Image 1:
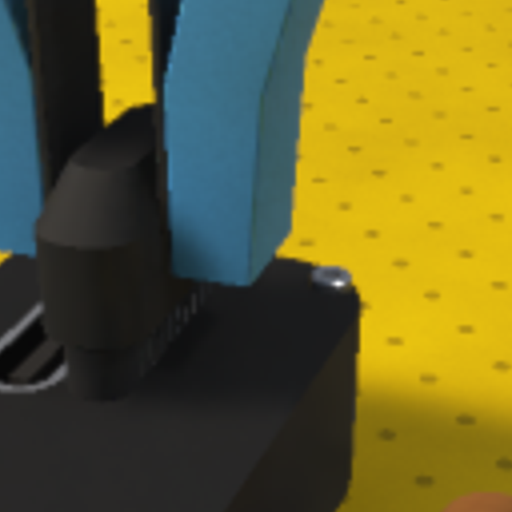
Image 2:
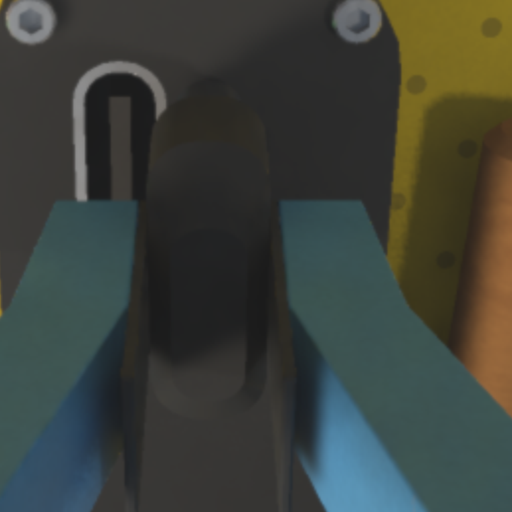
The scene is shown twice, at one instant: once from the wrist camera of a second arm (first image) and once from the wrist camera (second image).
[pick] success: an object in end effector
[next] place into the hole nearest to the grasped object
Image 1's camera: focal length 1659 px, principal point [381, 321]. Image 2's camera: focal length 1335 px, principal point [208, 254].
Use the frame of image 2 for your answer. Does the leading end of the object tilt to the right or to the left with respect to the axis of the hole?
right
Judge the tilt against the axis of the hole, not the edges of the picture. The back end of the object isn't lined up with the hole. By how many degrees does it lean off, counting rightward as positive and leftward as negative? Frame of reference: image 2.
-2°
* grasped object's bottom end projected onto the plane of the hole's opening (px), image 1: [143, 340]
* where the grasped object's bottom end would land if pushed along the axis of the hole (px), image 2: [208, 203]
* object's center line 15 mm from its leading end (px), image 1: [136, 221]
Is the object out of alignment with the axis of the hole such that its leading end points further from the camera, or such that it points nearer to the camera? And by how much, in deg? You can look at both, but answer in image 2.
nearer, 1°
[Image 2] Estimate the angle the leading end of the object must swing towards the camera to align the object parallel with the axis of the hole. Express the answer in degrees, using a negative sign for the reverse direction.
-1
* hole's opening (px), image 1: [66, 323]
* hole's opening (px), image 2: [121, 199]
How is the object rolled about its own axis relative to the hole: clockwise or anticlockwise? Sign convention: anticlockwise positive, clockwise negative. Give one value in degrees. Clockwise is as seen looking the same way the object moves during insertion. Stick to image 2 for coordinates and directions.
1
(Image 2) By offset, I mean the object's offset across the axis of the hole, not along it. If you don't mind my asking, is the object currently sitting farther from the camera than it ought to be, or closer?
farther
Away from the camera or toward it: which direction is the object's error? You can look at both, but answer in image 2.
Away from the camera.
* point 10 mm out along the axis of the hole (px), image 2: [119, 238]
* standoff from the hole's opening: 0.5 mm
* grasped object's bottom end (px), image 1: [143, 337]
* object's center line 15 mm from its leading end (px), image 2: [208, 267]
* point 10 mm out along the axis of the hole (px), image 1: [63, 247]
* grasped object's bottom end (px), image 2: [208, 204]
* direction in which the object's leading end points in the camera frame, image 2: [0.00, -0.47, 0.88]
